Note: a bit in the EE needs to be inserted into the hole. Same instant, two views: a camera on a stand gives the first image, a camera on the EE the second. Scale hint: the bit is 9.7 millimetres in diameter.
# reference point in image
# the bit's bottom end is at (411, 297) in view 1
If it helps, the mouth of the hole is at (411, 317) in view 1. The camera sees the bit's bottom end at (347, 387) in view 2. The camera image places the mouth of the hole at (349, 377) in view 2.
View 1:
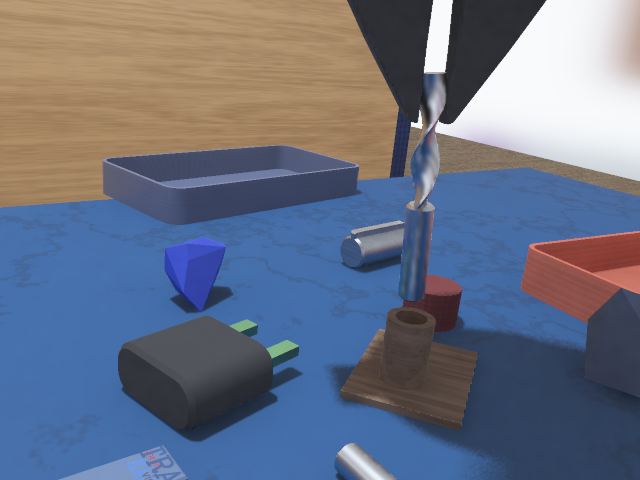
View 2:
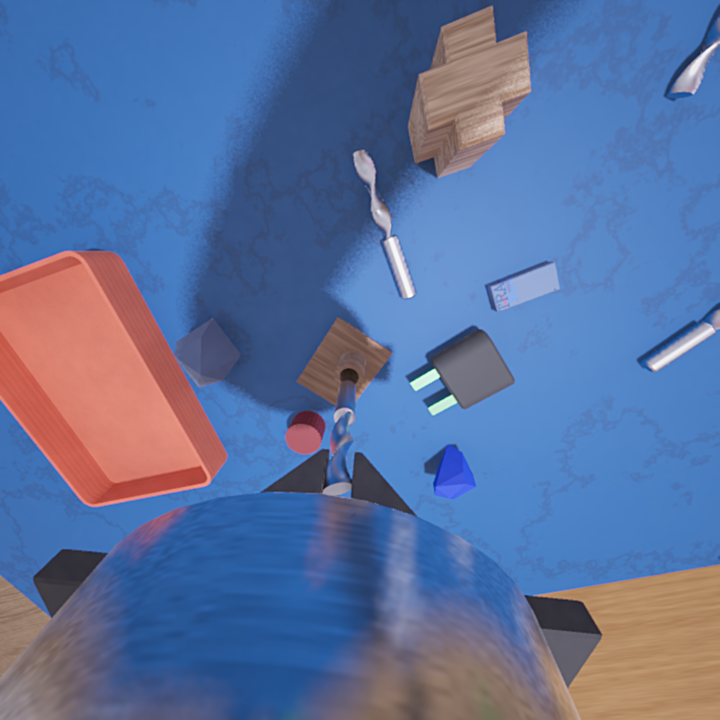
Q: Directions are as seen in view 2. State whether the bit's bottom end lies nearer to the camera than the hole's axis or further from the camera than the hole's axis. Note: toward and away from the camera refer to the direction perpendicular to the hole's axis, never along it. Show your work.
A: View 2: leading end at (347, 387), hole at (349, 377)
View 1: leading end at (411, 297), hole at (411, 317)
Let g be the gap along the axis, d the offset away from view 2's camera, and s the offset to the right in view 2
s ≈ 0.5 mm
In view 2 it looks 6.0 mm out along the axis: 0.42 g + 0.91 d = 6.0
In view 1 it looks 7.2 mm out along the axis: 0.91 g + 0.4 d - 0.08 s = 7.2
Solving: g = 6.3 mm, d = 3.7 mm
Answer: Further
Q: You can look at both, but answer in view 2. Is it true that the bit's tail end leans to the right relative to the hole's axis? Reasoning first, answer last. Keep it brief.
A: Leading end at (347, 387)
50 mm back along its center line: (342, 436)
If it were straight, that would be at (333, 441)
The difference has a component of 7.0 px to the right
At about 2.44 px/mm, that's 7.0 / 2.44 = 2.9 mm
Its tail end leans asin(2.9 / 50) = 3° that way, so its leading end points to the left
Answer: Yes
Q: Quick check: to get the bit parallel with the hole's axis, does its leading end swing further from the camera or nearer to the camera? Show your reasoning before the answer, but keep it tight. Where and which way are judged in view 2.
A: If it were straight, the bit would be seen about 27° from end-on
It's seen about 23° from end-on
Its tail end leans 27 - 23 = 4° nearer to the camera, so its leading end points further from the camera
Answer: Nearer
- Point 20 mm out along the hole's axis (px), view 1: (419, 265)
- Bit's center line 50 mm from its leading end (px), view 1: (425, 163)
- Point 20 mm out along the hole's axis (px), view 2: (345, 392)
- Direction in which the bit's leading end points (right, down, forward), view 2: [0.00, -0.31, 0.95]
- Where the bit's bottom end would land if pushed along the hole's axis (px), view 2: (348, 382)
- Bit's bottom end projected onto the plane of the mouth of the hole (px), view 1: (408, 313)
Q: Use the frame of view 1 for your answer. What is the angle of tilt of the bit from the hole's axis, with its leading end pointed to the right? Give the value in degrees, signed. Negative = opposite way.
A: 2
